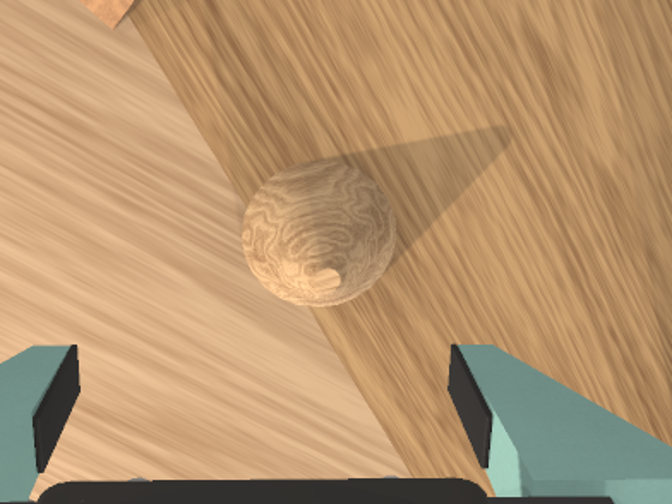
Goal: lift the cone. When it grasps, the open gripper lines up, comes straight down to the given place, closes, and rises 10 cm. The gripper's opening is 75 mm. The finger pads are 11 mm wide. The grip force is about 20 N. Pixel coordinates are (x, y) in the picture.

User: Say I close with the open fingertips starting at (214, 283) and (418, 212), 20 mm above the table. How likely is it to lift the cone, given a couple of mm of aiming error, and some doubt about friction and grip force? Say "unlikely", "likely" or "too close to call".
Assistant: too close to call
